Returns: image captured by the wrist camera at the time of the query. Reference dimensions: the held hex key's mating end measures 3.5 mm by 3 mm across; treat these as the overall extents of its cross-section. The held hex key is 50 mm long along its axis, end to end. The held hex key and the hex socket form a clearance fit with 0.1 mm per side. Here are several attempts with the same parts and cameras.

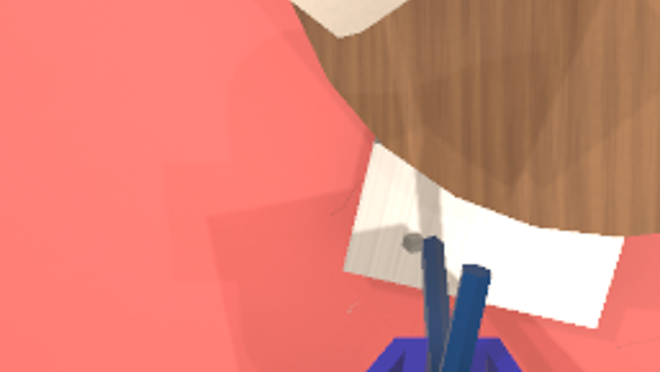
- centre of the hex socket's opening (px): (413, 242)
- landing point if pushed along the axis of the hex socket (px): (432, 243)

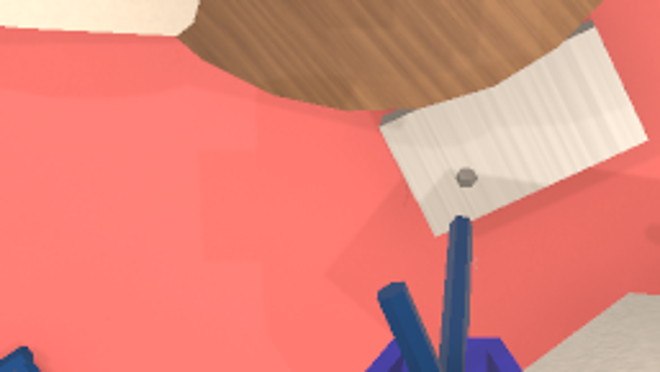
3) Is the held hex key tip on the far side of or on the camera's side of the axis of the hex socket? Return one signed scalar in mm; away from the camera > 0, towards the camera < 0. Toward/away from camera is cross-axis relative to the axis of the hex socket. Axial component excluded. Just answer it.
-0.9
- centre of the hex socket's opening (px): (466, 177)
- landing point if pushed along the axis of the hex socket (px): (464, 172)

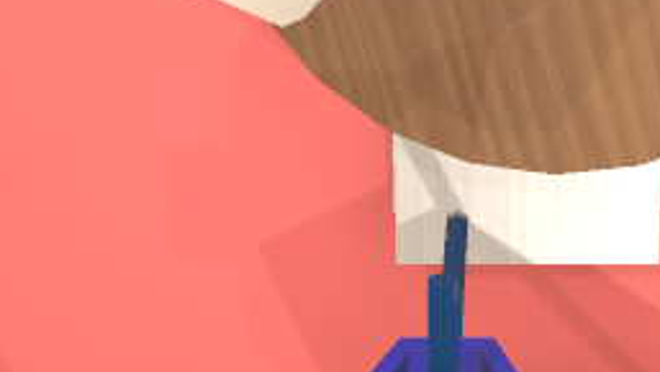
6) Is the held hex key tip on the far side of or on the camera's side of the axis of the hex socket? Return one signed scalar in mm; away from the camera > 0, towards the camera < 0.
0.0
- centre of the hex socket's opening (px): (457, 221)
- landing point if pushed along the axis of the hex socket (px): (457, 221)

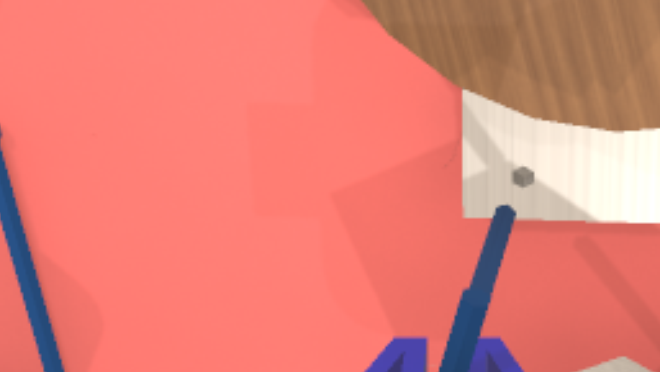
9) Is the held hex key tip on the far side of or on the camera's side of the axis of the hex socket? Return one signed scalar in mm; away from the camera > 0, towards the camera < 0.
2.1
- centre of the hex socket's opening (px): (523, 177)
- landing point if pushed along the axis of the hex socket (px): (508, 188)

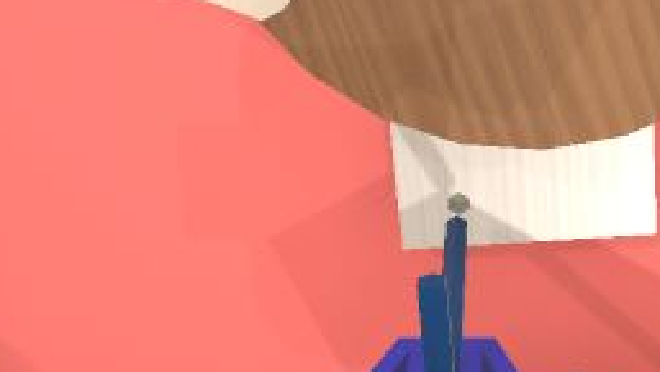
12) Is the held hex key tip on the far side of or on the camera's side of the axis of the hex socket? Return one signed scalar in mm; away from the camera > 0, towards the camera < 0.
0.1
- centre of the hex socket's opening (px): (458, 203)
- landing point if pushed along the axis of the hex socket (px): (458, 204)

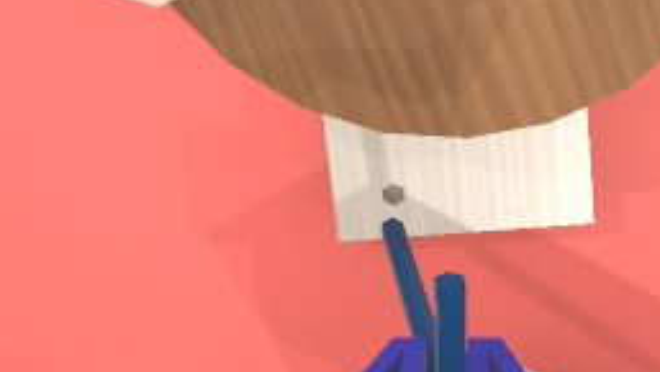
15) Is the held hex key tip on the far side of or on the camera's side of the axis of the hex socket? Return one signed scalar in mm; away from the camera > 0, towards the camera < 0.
1.7
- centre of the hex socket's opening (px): (393, 194)
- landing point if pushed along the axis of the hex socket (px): (395, 205)

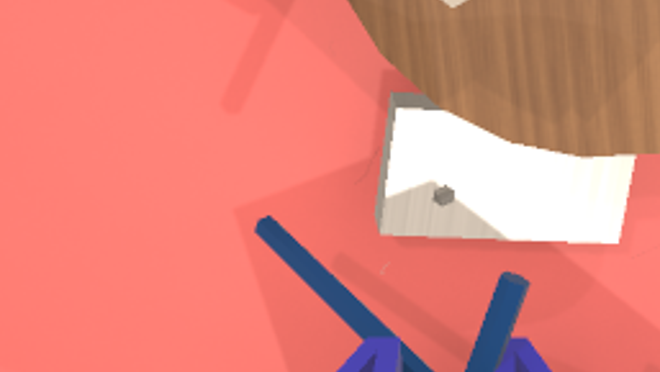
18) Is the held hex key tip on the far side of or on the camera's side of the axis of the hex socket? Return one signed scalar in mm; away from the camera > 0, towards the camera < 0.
-9.0
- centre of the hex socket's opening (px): (444, 195)
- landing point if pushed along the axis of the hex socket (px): (261, 187)
